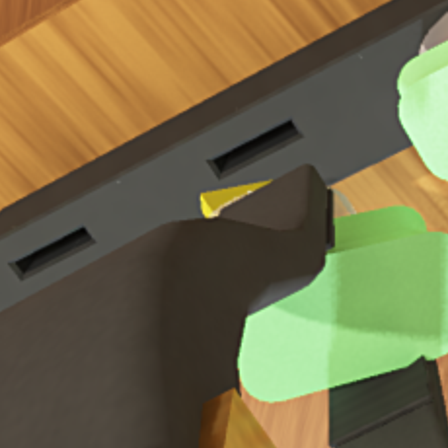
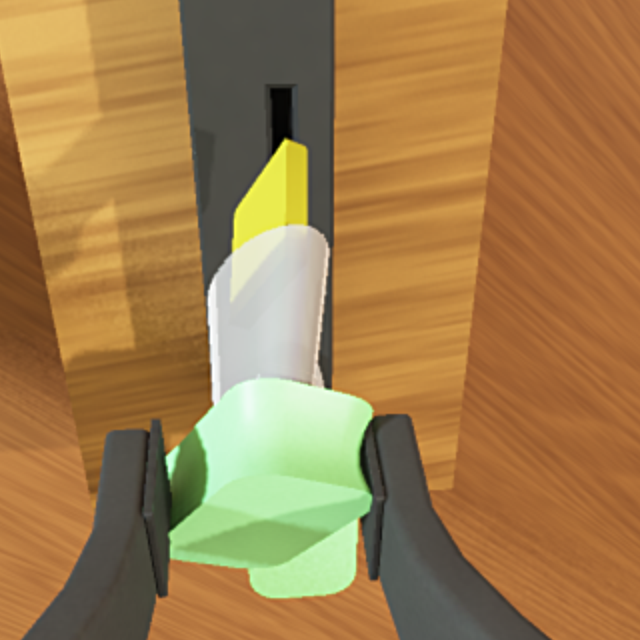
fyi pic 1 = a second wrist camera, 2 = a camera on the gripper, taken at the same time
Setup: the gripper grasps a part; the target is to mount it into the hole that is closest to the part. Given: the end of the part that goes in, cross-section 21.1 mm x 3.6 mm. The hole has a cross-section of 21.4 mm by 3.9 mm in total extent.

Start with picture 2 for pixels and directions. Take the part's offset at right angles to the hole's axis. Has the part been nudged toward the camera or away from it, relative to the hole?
Toward it

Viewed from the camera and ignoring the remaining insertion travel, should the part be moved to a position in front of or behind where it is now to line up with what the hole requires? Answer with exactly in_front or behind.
behind

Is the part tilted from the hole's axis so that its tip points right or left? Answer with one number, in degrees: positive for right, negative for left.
6

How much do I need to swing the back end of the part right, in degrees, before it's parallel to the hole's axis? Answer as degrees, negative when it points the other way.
6

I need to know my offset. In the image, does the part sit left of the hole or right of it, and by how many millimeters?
Left of it, 3.1 mm

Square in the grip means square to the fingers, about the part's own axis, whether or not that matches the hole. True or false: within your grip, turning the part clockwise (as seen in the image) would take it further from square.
True

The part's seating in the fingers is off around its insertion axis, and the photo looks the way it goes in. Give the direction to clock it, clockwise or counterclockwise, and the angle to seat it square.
counterclockwise, 26°

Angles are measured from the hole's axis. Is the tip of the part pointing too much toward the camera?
Yes

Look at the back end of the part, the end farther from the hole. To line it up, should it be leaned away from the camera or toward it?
Toward it

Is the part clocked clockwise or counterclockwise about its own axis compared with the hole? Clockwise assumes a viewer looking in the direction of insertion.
Clockwise

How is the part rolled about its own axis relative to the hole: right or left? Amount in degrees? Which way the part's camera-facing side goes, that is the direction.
Right, 27°
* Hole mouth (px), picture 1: [254, 148]
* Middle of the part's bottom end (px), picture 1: [249, 192]
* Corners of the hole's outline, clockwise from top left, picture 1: [211, 161], [290, 120], [299, 135], [220, 175]
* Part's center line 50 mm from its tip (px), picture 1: [329, 283]
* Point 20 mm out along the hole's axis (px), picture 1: [240, 188]
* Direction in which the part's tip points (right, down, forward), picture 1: [-0.34, -0.15, 0.93]
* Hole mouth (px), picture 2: [282, 147]
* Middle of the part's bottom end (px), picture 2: [269, 179]
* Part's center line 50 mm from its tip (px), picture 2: [261, 447]
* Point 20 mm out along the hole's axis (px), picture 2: [289, 191]
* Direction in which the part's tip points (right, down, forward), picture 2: [-0.03, -0.87, 0.50]
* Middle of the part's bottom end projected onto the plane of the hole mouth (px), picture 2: [265, 144]
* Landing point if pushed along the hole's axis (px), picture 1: [259, 160]

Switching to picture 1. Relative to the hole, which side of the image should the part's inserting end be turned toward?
Right
